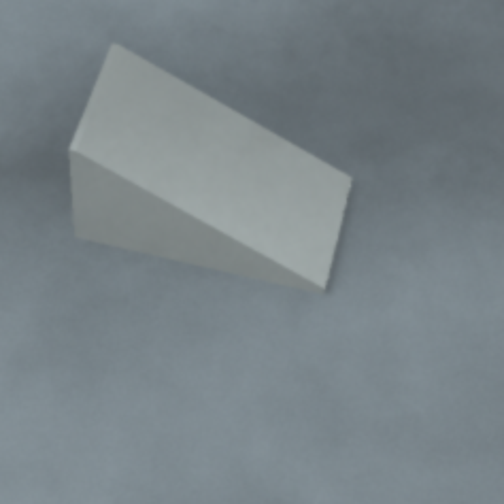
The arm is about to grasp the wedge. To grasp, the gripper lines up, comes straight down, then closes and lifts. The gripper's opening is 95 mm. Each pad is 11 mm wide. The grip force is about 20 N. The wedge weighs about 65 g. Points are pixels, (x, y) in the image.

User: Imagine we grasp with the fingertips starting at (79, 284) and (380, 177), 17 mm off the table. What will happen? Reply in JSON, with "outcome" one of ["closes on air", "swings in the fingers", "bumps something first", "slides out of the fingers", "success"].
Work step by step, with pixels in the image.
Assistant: Way in: clear.
The fingers overlap it by 7 mm from their tips.
They meet a corner or a slope.
That's too steep for friction to hold.
Answer: {"outcome": "slides out of the fingers"}
